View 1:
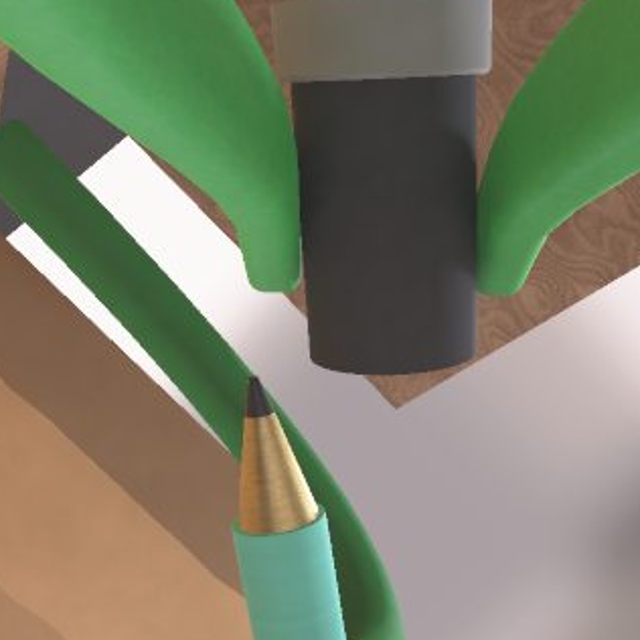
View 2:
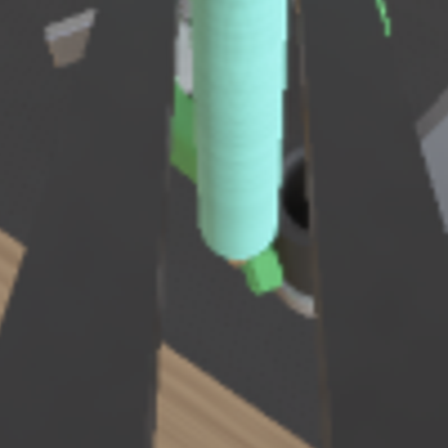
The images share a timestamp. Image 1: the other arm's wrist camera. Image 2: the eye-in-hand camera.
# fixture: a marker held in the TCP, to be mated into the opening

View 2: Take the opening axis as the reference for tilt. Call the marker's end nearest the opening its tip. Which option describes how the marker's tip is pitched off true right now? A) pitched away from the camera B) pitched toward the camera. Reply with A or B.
B
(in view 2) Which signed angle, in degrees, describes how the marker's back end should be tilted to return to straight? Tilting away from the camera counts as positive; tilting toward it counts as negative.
-3°
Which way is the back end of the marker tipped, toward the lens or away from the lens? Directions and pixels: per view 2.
Away from the lens
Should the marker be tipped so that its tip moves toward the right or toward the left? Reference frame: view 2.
Its tip should move toward the right.
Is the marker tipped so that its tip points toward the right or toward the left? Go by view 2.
Its tip points toward the left.
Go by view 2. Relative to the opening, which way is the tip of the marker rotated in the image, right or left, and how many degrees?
Left, 4 degrees
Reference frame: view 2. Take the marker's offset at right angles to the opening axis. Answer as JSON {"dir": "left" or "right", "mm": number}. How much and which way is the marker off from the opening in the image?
{"dir": "left", "mm": 16}
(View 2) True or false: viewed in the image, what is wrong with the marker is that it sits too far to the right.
False
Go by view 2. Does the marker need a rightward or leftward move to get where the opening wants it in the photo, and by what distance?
Rightward, 16 mm
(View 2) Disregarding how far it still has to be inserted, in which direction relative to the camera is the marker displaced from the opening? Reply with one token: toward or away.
toward
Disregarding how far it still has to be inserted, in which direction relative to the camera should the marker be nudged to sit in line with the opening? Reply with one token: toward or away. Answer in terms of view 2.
away
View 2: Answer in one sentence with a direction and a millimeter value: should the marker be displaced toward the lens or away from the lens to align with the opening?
It should be displaced 12 mm away from the lens.
